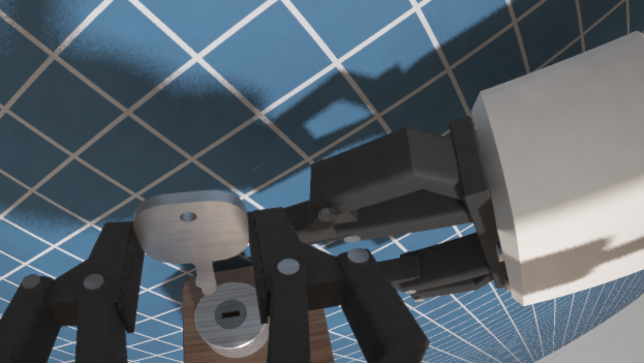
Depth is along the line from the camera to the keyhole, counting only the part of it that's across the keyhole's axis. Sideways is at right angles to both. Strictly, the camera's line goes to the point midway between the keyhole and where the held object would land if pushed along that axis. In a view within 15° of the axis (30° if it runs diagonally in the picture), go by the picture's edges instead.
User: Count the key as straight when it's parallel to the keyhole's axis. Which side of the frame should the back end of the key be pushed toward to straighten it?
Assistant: Left
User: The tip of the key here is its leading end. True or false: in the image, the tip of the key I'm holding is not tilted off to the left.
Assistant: False
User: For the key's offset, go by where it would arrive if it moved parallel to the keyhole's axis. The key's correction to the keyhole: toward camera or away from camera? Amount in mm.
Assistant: Away from camera, 1.3 mm.
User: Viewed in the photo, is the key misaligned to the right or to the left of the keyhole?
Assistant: Left
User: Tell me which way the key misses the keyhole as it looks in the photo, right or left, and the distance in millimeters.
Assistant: Left, 2.8 millimeters
